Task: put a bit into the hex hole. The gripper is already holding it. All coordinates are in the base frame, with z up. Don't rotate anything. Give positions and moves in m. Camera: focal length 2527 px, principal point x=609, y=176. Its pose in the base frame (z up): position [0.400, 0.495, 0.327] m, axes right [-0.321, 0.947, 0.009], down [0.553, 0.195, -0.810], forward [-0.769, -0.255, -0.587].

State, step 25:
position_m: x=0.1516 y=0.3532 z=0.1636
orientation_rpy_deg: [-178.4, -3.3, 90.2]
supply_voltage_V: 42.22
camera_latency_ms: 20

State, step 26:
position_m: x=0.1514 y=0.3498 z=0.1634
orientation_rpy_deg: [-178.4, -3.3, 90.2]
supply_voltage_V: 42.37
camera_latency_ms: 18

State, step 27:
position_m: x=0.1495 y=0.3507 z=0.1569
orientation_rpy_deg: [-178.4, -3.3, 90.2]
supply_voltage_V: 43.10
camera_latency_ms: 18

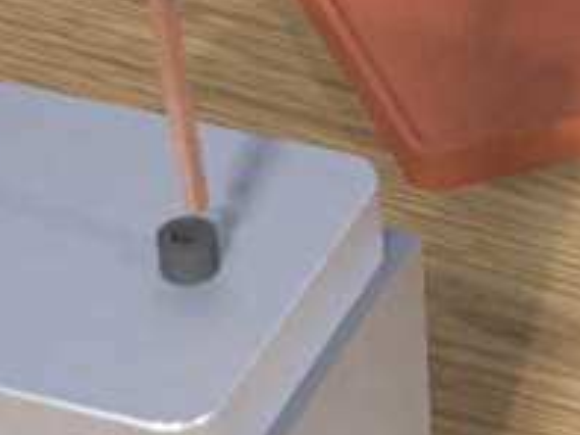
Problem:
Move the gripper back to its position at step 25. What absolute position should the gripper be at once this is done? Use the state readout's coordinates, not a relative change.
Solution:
x=0.1516 y=0.3532 z=0.1636

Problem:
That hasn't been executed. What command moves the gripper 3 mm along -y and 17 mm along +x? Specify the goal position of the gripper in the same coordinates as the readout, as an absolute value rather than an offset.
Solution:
x=0.1665 y=0.3477 z=0.1569
